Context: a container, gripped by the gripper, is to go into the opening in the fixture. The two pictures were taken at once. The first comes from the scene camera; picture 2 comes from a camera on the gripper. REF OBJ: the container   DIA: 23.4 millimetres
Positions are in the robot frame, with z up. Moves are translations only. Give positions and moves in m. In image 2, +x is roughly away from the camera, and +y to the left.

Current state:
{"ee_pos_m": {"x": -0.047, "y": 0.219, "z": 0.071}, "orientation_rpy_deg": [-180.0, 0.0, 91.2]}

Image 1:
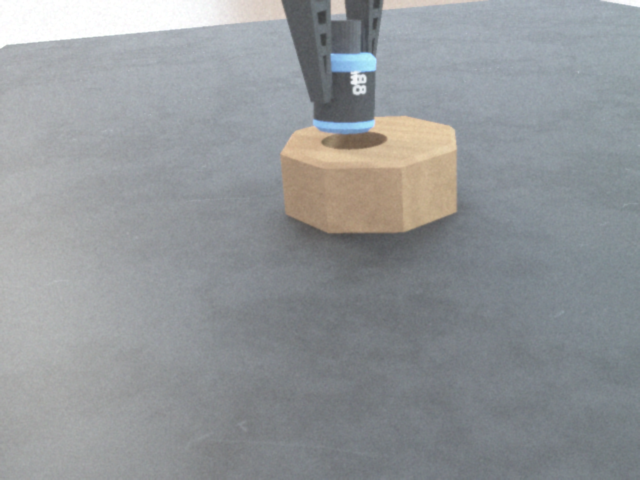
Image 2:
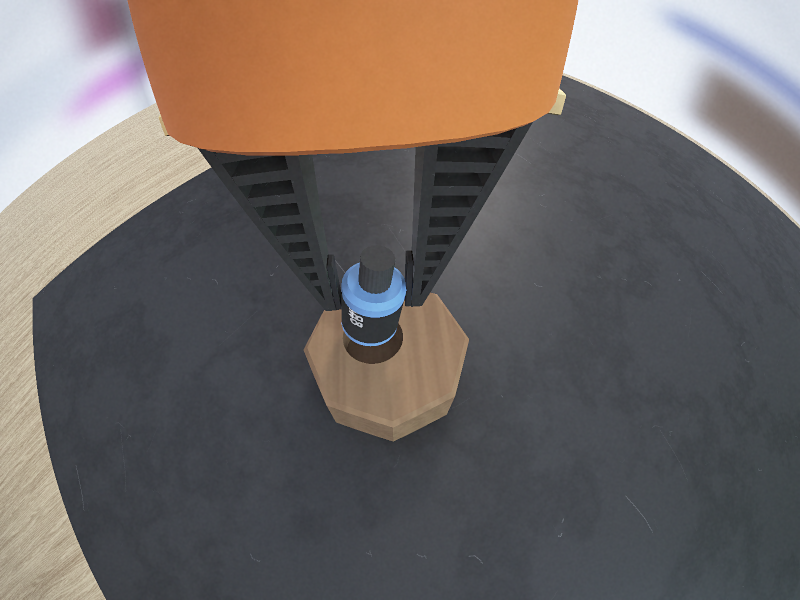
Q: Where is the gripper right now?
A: {"x": -0.047, "y": 0.219, "z": 0.071}
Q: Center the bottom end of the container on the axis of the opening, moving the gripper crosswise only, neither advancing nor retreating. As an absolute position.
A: {"x": -0.051, "y": 0.218, "z": 0.071}
